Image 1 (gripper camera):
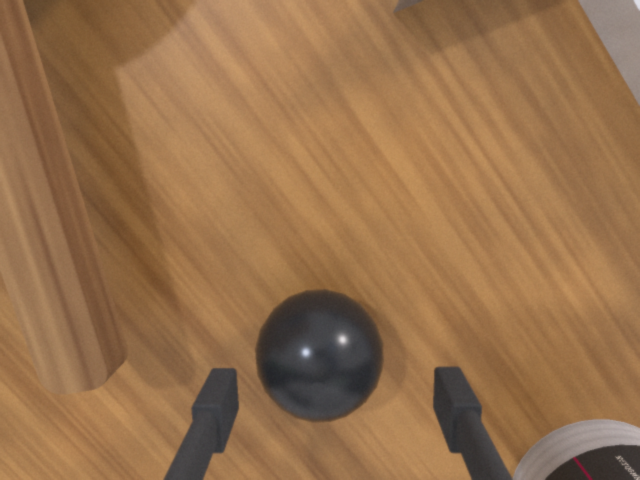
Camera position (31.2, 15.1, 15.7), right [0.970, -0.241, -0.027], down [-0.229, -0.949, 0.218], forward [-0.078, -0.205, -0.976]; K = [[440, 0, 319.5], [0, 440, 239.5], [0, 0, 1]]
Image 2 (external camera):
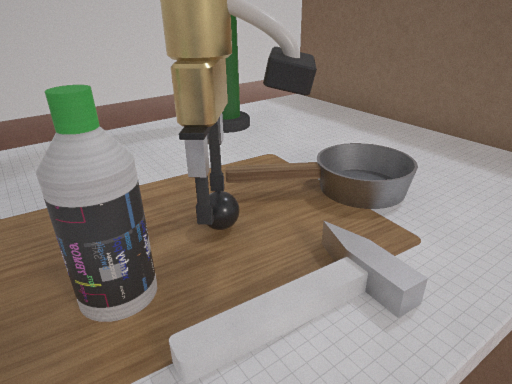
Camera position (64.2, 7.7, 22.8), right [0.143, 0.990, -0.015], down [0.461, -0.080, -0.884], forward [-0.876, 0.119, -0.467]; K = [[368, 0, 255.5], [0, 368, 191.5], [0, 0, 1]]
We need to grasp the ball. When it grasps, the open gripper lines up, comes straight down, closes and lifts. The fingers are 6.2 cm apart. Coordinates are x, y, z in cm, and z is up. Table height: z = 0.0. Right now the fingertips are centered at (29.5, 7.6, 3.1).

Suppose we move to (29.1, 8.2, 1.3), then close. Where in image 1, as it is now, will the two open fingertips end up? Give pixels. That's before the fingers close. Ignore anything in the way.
(231, 349) and (406, 348)

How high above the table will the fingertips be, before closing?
1.3 cm

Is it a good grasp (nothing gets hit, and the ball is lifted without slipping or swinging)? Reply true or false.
true

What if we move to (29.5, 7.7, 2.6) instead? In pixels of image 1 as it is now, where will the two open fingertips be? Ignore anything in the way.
(241, 379) and (429, 378)
